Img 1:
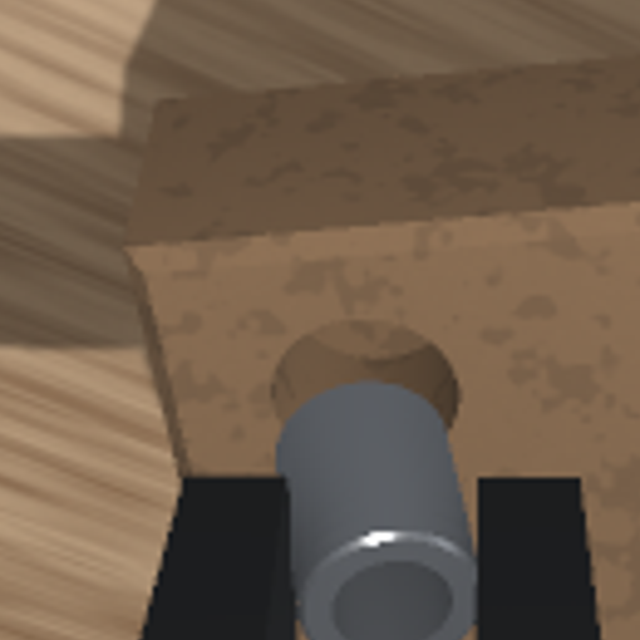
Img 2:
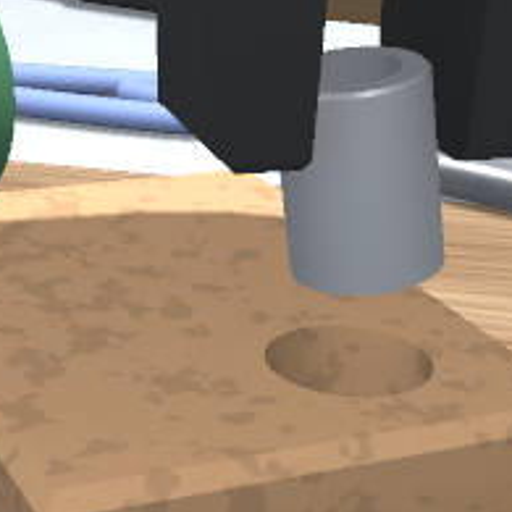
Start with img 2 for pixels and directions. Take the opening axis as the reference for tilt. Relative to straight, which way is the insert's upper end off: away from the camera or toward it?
Its upper end is off toward the camera.
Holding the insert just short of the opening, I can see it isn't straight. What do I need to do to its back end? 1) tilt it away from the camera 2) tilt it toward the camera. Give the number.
1
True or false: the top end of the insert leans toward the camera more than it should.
True
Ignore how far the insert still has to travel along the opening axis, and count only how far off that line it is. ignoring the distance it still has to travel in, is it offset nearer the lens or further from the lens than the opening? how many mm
nearer the lens, 2 mm
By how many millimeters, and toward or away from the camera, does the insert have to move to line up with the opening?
2 mm away from the camera.
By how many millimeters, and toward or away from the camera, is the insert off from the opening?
2 mm toward the camera.
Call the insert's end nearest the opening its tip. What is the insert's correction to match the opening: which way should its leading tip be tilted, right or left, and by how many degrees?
Left, 9 degrees
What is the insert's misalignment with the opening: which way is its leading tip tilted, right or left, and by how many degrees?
Right, 9 degrees
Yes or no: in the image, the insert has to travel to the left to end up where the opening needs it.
Yes
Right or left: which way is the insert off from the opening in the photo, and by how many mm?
Right, 1 mm
